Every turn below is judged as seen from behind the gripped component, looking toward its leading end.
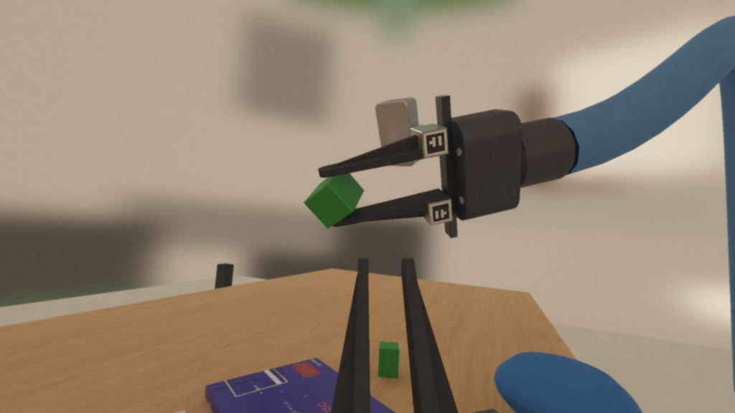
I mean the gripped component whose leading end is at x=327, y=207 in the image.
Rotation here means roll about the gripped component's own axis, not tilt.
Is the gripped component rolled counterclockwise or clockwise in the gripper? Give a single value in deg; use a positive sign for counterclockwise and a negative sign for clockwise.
-30

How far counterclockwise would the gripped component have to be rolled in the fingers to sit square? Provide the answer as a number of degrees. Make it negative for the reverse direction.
+30
